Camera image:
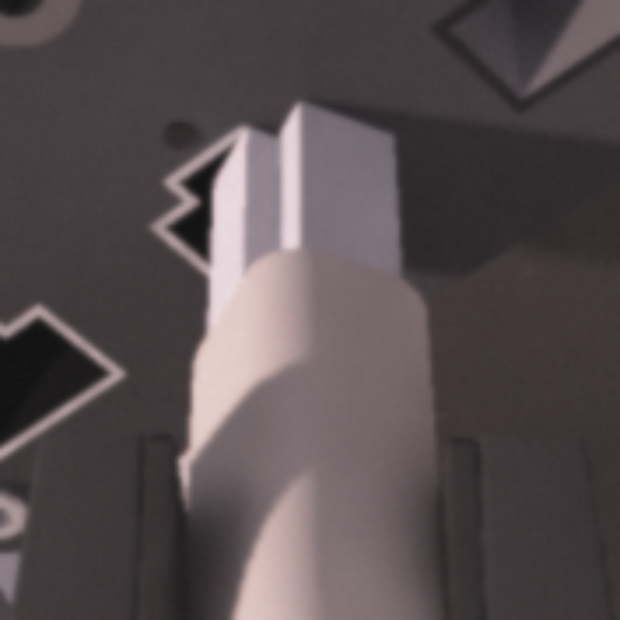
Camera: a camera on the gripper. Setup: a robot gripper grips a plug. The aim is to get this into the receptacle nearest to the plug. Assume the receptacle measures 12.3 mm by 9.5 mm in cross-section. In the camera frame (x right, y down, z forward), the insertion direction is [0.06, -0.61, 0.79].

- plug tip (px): [307, 180]
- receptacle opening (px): [269, 212]
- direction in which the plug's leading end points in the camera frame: [0.05, -0.61, 0.79]

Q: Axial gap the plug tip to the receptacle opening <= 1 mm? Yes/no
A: yes
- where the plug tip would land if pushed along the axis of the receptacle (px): [307, 178]

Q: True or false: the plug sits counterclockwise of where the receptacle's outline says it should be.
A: True.

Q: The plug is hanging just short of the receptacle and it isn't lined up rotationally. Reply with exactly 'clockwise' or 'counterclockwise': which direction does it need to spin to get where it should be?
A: clockwise

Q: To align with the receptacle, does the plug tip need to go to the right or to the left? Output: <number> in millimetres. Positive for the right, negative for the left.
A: -2.5

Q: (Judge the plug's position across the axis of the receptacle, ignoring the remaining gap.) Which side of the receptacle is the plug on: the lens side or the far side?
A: the lens side

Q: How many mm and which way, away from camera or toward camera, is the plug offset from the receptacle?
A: 2.8 mm toward the camera.
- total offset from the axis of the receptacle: 3.8 mm
